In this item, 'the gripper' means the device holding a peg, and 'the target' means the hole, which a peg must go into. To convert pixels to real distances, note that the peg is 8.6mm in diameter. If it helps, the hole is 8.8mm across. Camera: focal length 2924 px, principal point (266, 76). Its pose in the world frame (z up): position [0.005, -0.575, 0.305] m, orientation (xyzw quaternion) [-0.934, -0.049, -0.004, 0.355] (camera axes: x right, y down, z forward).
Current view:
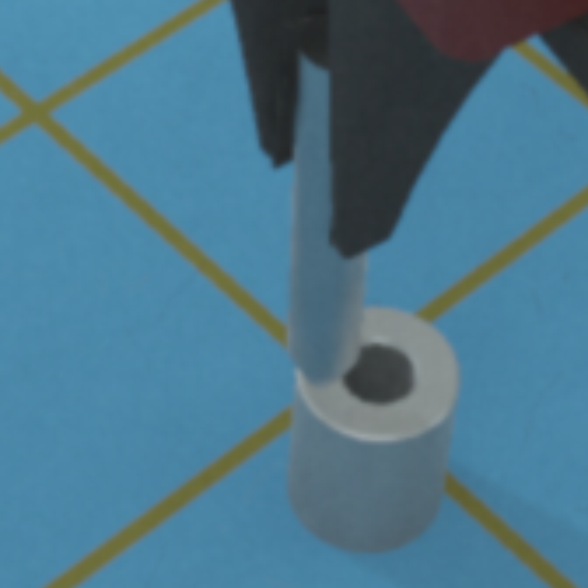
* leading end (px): (322, 375)
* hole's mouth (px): (378, 370)
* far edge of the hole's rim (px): (381, 340)
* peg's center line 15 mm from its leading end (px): (327, 289)
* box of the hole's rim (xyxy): [341, 340, 415, 401]
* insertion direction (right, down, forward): [-0.04, 0.66, 0.75]
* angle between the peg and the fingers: 9°
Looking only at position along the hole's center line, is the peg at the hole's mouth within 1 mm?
no
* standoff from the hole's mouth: 0.4 cm
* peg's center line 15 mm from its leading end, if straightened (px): (329, 296)
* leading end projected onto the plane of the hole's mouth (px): (320, 396)
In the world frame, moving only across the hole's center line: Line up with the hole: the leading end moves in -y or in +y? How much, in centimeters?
0.5 cm +y
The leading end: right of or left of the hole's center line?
left
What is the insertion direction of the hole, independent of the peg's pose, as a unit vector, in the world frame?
[0.00, 0.00, -1.00]
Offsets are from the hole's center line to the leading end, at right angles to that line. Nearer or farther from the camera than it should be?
nearer
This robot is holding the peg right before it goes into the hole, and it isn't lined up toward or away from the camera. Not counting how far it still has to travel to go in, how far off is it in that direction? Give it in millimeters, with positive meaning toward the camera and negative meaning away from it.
+5 mm
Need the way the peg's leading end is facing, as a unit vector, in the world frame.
[0.03, -0.07, -1.00]
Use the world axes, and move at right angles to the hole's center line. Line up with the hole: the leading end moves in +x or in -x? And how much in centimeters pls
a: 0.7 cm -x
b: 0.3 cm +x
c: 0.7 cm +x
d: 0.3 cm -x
c
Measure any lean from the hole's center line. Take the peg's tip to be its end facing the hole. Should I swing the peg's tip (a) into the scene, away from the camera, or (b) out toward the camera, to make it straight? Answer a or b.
a
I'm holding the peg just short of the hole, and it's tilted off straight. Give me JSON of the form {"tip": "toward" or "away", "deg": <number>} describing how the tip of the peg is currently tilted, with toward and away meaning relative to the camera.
{"tip": "toward", "deg": 4}
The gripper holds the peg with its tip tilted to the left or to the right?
The tip is tilted to the right.
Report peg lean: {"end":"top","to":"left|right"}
{"end":"top","to":"left"}
